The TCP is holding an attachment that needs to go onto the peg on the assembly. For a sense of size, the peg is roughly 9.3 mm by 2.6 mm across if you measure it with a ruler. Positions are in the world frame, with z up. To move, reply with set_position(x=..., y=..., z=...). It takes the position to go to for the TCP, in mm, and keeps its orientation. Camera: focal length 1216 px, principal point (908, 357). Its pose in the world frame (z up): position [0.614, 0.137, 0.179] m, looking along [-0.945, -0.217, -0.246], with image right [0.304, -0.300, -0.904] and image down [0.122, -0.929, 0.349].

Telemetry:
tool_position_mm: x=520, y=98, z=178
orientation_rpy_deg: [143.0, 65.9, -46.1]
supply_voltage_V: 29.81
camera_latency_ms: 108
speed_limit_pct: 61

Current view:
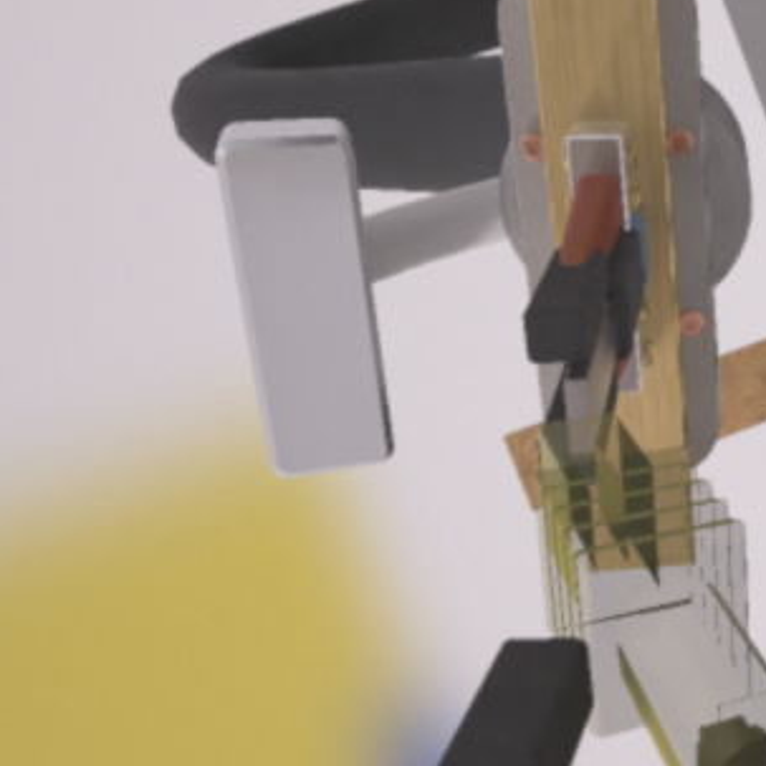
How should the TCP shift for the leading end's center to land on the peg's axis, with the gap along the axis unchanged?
set_position(x=520, y=99, z=180)
